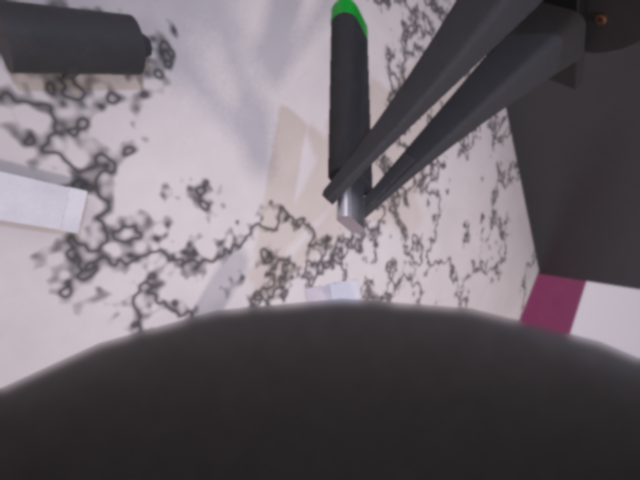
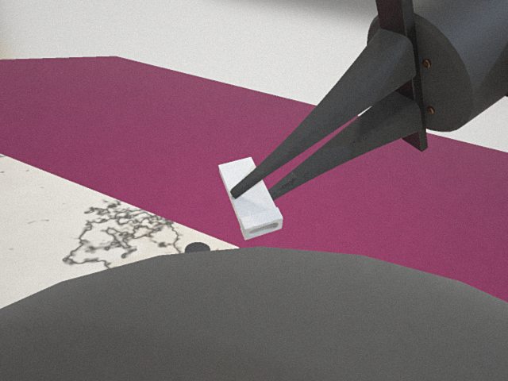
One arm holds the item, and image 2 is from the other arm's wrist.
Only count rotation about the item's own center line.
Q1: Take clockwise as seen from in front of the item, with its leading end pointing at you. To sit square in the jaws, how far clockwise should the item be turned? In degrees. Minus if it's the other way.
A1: -27
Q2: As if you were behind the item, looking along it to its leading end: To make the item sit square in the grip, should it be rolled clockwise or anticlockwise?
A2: Clockwise
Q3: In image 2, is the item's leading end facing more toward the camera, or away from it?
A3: Toward
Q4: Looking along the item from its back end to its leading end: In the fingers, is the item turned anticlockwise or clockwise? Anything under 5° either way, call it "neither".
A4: Anticlockwise
